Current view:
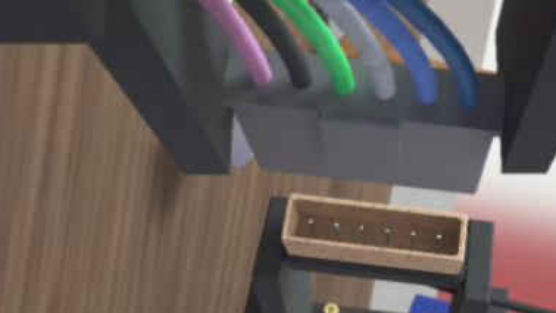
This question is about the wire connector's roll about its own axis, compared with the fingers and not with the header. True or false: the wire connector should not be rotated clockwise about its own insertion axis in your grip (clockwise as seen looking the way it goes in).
True
